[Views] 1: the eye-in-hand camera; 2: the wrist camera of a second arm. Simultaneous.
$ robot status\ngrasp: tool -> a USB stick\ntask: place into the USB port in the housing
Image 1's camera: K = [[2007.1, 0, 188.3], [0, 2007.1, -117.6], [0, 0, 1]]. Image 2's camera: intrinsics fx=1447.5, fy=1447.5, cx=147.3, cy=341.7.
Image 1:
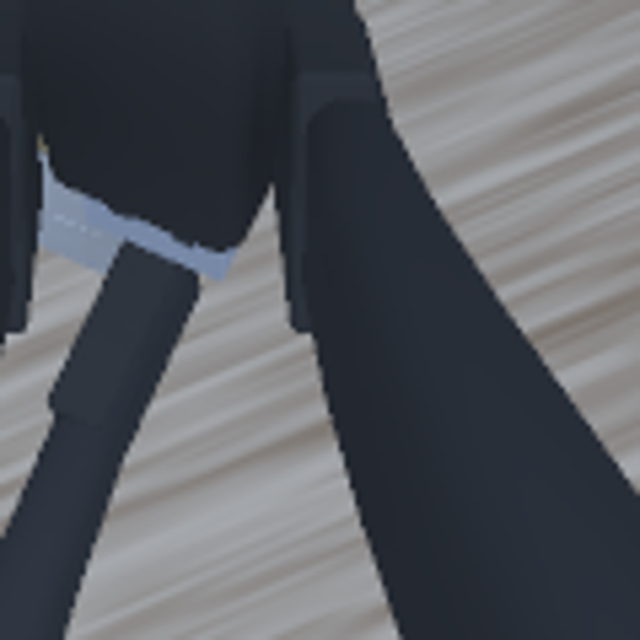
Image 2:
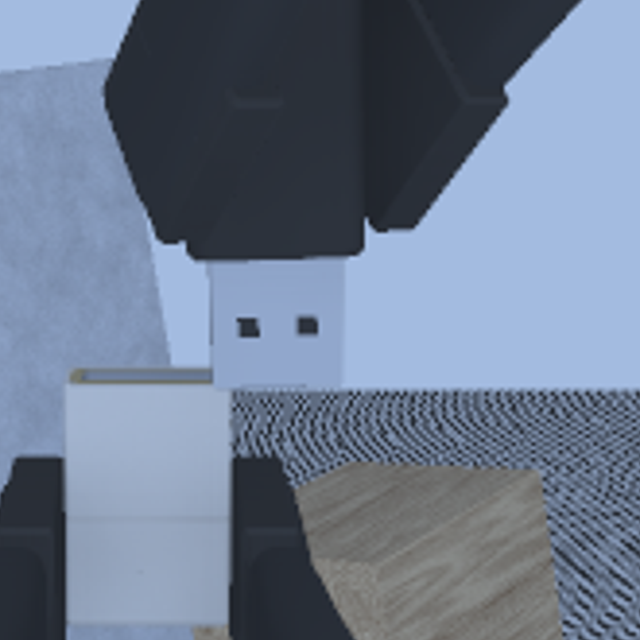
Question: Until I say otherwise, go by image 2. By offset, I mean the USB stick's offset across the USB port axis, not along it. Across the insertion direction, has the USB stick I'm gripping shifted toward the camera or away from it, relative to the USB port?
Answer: It has shifted toward the camera.
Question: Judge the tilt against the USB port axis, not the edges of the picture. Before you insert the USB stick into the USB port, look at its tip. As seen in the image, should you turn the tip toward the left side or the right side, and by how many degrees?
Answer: The left side, 2 degrees
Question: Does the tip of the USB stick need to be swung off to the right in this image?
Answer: No.
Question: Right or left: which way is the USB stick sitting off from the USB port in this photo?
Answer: right
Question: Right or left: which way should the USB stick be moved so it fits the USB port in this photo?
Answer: left
